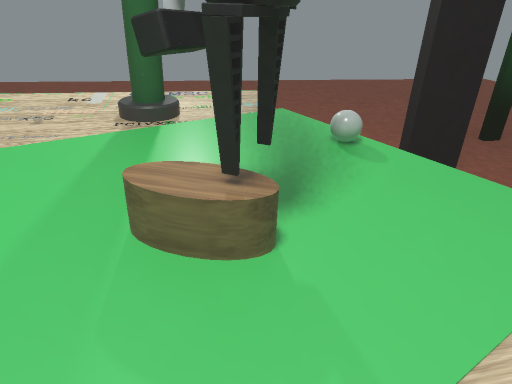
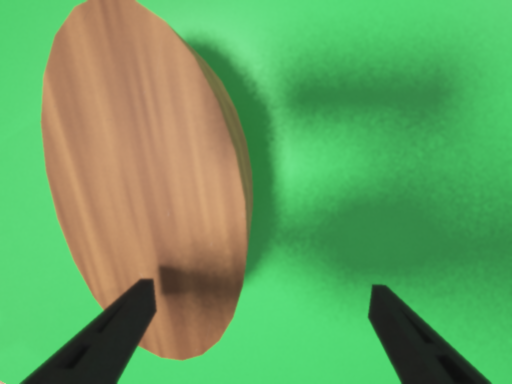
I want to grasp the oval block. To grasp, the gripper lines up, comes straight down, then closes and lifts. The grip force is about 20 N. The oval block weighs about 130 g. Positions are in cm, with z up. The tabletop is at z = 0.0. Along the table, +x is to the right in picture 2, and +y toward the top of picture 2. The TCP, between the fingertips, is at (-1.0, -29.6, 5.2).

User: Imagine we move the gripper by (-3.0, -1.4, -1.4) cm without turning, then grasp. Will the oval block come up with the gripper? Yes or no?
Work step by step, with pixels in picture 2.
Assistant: Open fingertips: (92, 302) and (264, 307)
Their height above the table: 3.8 cm
Way in: clear.
The fingers overlap it by 0.7 cm from their tips.
Width at the pads: 4.4 cm
Once gripped, the pads press on it about 20° from head-on.
Weight: about 130 g
Center of mass: (173, 190), 3.7 cm horizontally from the middle of where it's gripped
The pads can hold that.
Answer: Yes
